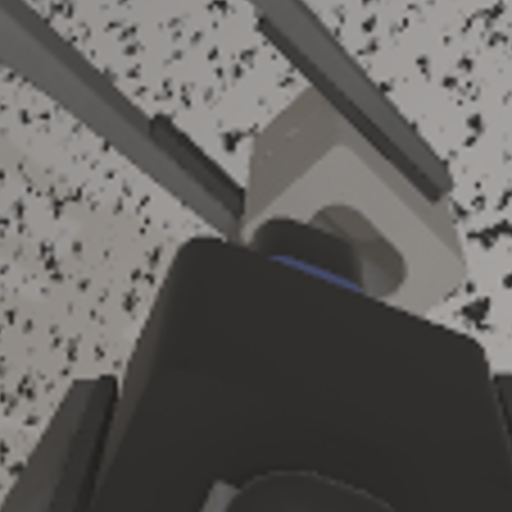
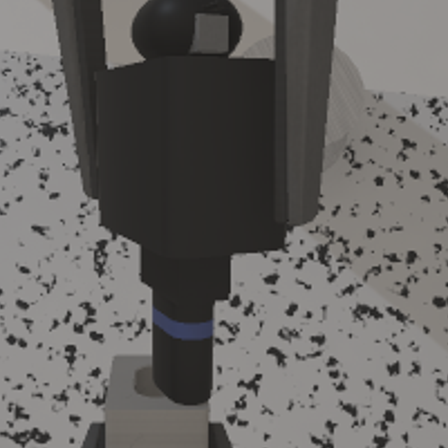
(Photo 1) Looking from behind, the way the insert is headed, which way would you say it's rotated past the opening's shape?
Counterclockwise.
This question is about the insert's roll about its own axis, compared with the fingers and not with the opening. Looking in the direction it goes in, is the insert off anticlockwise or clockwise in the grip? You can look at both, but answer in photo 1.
clockwise
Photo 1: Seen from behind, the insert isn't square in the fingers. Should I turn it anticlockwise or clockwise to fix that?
anticlockwise
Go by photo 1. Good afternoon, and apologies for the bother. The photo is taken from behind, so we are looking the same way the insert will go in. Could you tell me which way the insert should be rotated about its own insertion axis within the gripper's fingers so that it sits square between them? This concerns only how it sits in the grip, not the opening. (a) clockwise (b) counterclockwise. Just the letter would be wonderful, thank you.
b
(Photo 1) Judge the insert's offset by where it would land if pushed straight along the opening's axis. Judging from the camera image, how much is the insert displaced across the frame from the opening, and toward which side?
6 mm toward the left
